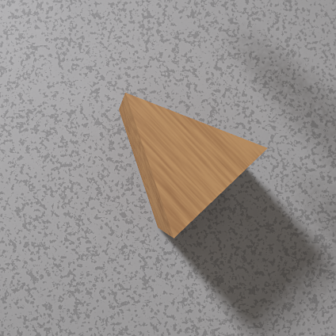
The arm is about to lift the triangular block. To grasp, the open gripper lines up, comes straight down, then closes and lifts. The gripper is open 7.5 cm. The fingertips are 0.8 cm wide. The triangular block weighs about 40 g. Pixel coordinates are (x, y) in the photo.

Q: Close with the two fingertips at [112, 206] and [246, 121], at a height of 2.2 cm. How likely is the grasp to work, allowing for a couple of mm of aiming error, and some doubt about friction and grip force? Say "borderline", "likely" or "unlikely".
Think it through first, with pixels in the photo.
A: Way in: clear.
The fingers overlap it by 1.9 cm from their tips.
Width at the pads: 4.1 cm
Once gripped, the pads press on it about 25° from head-on.
Weight: about 40 g
Center of mass: [178, 161], 0.3 cm horizontally from the middle of where it's gripped
The pads can hold that.
Answer: likely
